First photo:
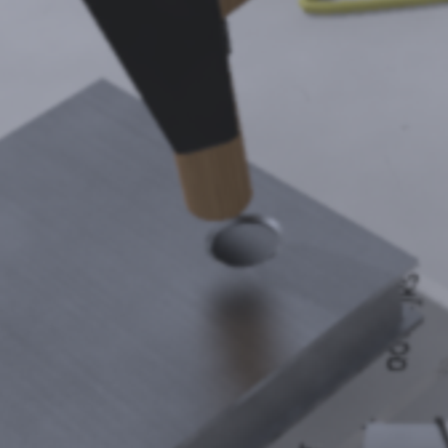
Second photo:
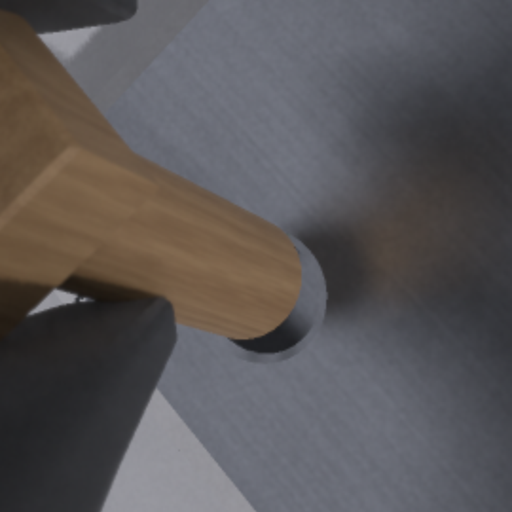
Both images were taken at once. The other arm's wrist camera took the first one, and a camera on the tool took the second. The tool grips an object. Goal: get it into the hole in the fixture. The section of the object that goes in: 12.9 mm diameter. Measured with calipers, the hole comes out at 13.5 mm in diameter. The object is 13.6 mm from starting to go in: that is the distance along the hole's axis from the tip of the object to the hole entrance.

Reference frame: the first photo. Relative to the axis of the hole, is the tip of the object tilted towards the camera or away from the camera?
away

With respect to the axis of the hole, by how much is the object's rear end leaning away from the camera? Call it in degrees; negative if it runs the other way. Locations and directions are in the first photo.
-9
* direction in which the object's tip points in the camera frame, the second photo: [0.46, 0.25, 0.85]
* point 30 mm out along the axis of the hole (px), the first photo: (222, 115)
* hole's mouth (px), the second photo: (260, 294)
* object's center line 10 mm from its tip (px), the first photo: (211, 159)

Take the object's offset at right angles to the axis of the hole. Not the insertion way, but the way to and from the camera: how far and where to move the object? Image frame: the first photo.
1.9 mm farther from the camera
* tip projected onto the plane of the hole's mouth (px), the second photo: (285, 274)

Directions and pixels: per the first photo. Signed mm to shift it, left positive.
-3.2 mm

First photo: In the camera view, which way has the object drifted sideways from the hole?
To the left
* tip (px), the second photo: (242, 277)
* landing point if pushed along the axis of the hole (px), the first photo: (228, 249)
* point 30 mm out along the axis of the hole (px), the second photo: (151, 305)
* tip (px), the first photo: (218, 195)
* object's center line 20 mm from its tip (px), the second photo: (163, 246)
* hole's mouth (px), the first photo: (244, 240)
